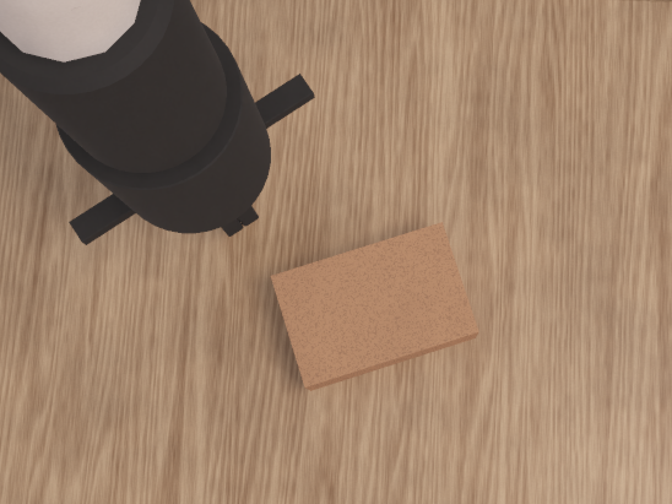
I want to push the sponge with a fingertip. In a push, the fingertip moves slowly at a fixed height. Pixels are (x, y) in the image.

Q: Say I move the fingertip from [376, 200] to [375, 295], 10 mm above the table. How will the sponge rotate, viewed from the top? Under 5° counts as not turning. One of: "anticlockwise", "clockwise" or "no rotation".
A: no rotation
